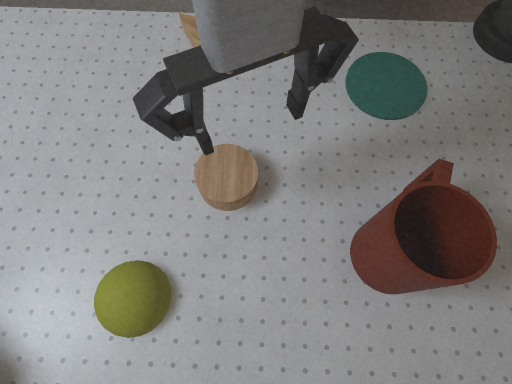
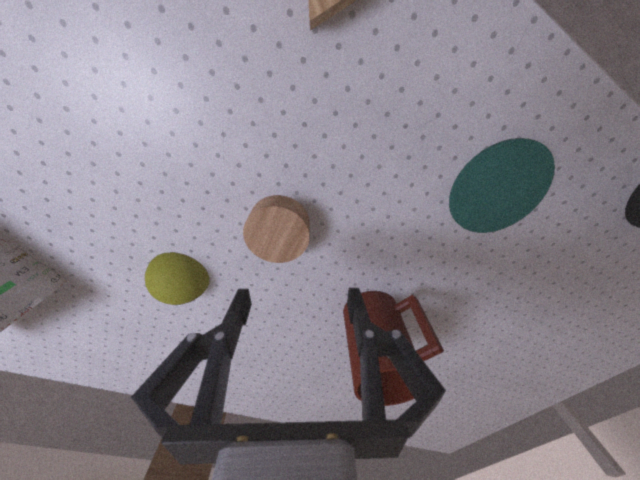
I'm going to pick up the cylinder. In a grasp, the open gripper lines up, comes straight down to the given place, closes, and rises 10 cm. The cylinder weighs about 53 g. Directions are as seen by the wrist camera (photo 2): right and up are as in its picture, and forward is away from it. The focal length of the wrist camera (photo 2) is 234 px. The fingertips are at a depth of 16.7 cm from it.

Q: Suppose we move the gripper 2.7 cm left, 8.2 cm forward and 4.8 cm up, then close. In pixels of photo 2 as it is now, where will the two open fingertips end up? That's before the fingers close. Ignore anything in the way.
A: (247, 232) and (312, 232)

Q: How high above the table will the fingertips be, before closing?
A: 0.6 cm

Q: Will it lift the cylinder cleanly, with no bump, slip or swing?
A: Yes.

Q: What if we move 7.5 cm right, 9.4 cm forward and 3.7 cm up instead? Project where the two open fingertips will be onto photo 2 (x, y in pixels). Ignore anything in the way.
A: (343, 242) and (404, 242)

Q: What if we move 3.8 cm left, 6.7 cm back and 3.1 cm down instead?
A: (113, 407) and (277, 403)
